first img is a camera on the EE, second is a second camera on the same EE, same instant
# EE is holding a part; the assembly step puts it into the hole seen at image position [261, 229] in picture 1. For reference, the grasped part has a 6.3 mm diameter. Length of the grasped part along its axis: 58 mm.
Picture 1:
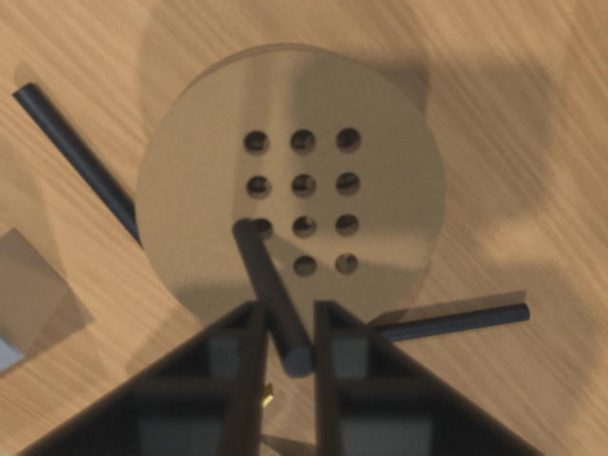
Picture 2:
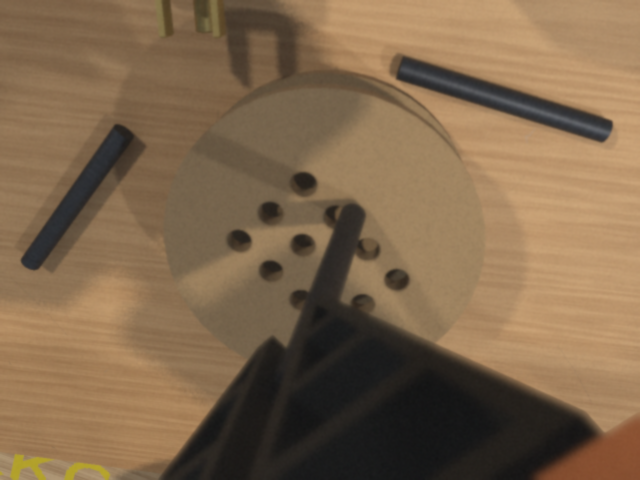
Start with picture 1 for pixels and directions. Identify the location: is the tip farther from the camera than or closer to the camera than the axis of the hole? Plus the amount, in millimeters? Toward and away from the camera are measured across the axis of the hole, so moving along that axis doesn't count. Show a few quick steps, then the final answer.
Picture 1: tip at [243, 229], hole at [261, 229]
Picture 2: tip at [353, 214], hole at [336, 218]
Let g be the gap along the axis, d the offset away from picture 1's camera, and s the offset to the right in picture 1
s ≈ -4.6 mm
In picture 1 it looks -0.4 mm out along the axis: 0.38 g + 0.92 d + 0.04 s = -0.4
In picture 2 it looks -1.4 mm out along the axis: 0.39 g - 0.62 d + 0.68 s = -1.4
Solving: g = 2.4 mm, d = -1.2 mm
=> closer, 1.2 mm
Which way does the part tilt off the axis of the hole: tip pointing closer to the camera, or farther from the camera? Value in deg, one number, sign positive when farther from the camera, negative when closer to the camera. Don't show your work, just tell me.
-1
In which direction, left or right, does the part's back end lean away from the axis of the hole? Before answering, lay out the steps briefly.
Tip at [243, 229]
50 mm back along its center line: [289, 336]
If it were straight, that would be at [241, 336]
The difference has a component of 47.7 px right
At about 5.58 px/mm, that's 47.7 / 5.58 = 8.5 mm
Its back end leans asin(8.5 / 50) = 10° that way, so its tip points left
=> right
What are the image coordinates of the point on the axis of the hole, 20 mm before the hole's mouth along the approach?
[263, 262]
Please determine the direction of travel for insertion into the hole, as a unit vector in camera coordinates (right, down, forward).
[-0.10, -0.38, 0.92]
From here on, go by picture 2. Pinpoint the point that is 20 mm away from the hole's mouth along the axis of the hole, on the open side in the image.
[331, 253]
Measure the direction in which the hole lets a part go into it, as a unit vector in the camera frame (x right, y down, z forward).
[0.08, -0.42, 0.90]
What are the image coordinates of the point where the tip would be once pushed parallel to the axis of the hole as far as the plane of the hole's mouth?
[353, 211]
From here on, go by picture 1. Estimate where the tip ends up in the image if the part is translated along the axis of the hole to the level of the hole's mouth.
[243, 225]
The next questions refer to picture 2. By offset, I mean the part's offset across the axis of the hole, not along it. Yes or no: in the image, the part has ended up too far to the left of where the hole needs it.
No
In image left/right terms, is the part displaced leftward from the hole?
No
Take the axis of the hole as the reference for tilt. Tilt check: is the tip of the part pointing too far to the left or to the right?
right
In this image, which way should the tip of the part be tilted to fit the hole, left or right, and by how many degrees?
Left, 7 degrees
